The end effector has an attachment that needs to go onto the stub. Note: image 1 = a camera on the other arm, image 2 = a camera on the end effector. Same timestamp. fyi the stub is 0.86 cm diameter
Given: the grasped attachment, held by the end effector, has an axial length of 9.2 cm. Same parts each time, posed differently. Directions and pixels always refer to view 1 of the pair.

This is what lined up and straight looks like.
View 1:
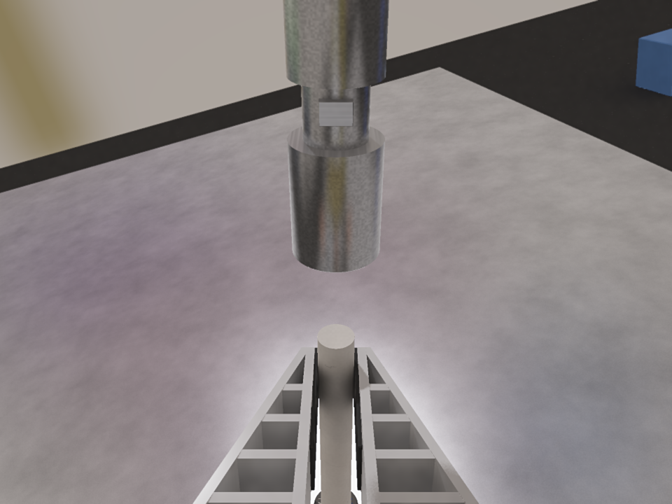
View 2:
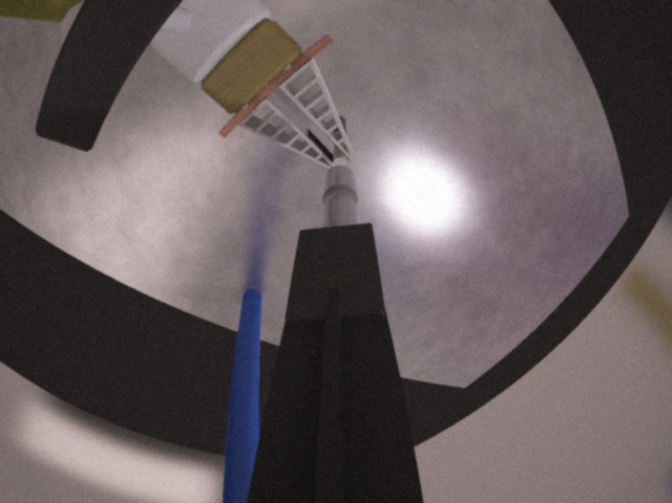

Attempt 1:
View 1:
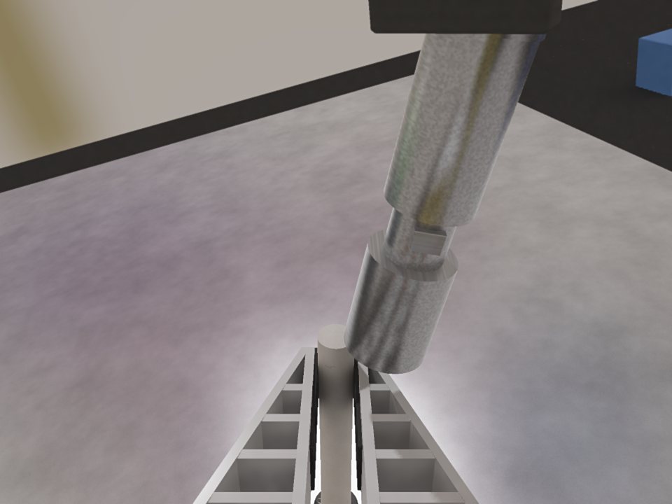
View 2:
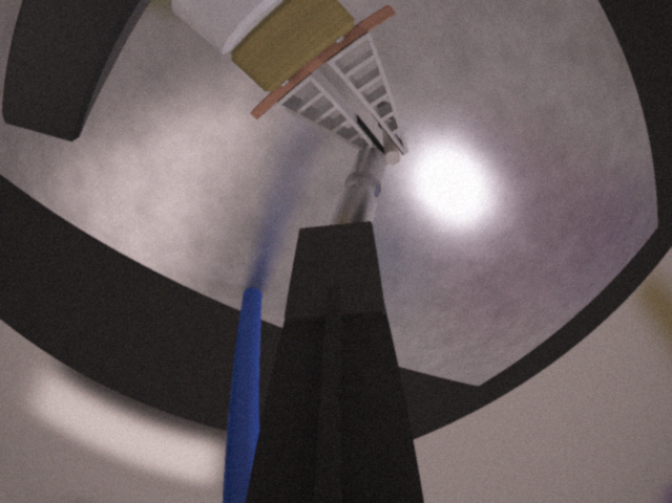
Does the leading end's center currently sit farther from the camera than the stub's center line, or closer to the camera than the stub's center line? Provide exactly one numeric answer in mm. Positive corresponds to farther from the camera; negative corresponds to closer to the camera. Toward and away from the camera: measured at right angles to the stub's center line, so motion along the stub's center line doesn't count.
-5.6

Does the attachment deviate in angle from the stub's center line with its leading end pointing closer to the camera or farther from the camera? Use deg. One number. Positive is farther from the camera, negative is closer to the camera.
0

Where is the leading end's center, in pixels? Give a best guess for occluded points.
(384, 344)

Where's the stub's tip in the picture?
(335, 336)

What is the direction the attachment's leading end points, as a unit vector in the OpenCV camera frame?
[-0.19, 0.82, 0.54]

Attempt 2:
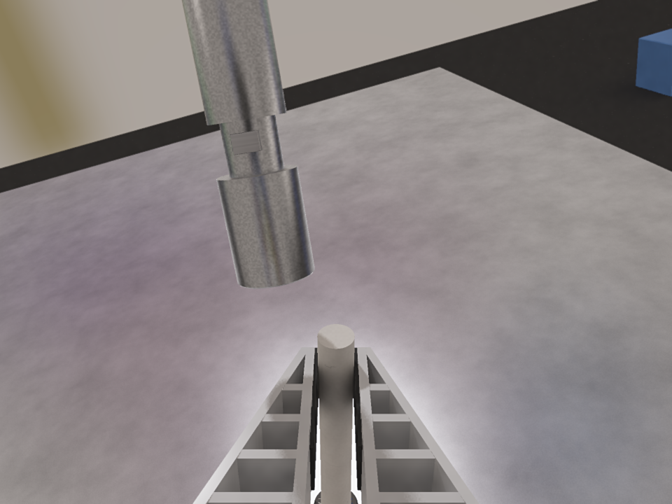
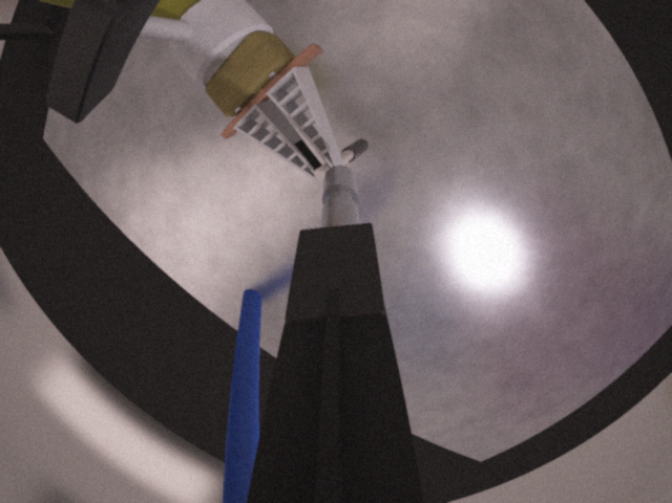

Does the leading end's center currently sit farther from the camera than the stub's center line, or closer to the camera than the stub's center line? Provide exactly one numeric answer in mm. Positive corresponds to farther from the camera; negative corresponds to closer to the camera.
9.4

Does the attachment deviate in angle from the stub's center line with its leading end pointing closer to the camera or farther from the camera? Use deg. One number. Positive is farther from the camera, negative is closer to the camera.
-18

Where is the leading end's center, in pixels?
(276, 275)

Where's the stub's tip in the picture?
(335, 336)

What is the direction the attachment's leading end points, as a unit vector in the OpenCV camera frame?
[0.15, 0.96, 0.25]

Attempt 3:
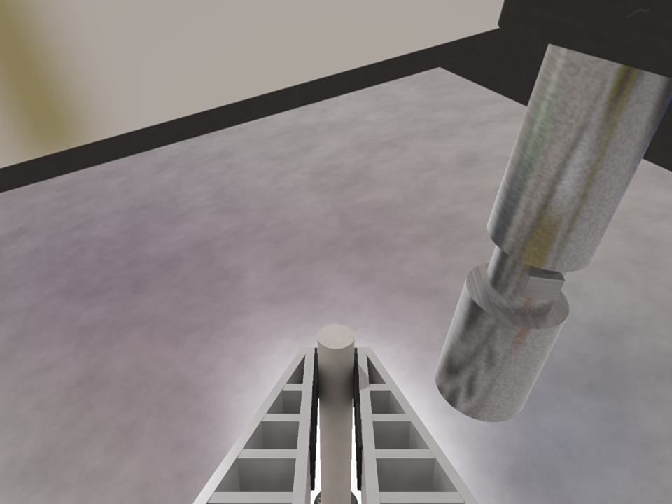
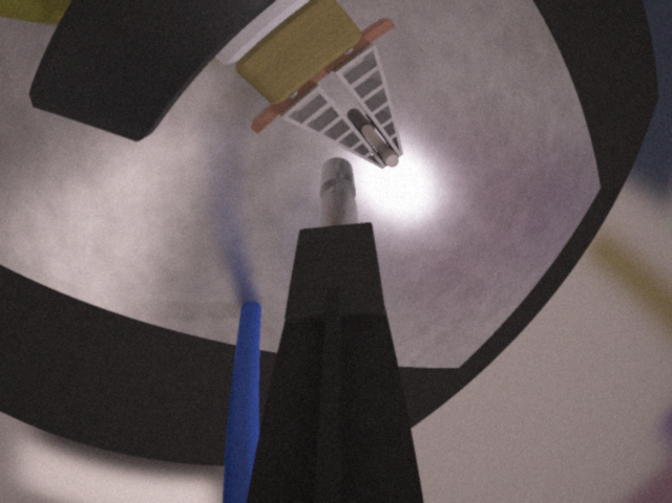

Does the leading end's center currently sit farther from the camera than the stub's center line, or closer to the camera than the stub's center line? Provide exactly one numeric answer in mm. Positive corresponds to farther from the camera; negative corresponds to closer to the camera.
-13.7

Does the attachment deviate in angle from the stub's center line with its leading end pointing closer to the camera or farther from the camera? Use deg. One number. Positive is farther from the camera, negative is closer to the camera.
2

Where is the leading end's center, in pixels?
(479, 385)

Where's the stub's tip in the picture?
(335, 336)

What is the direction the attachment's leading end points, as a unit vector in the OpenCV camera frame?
[-0.13, 0.81, 0.58]
